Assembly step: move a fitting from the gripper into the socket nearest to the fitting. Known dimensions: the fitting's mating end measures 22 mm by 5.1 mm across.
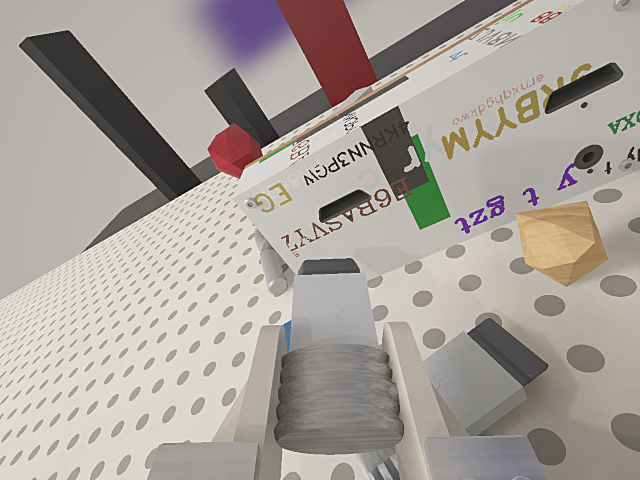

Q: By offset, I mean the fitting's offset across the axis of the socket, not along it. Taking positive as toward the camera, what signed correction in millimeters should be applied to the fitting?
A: +6 mm
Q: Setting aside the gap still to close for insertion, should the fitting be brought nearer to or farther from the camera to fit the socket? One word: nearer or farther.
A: nearer
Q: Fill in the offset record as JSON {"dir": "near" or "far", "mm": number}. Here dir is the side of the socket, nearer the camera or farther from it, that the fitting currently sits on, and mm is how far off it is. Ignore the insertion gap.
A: {"dir": "far", "mm": 6}
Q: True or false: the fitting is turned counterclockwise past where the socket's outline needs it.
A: False
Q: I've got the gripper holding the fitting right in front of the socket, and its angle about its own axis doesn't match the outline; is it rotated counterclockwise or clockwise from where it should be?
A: It's rotated 28° clockwise from where it should be.
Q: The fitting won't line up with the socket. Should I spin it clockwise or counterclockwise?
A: Spin it 28° counterclockwise.
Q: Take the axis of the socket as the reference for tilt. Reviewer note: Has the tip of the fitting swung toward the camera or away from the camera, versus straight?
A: The tip has swung 2° away from the camera.
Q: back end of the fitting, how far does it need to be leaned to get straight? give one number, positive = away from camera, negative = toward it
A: +2°
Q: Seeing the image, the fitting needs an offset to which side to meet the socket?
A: The right
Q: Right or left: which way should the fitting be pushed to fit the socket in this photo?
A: It should be pushed to the right.
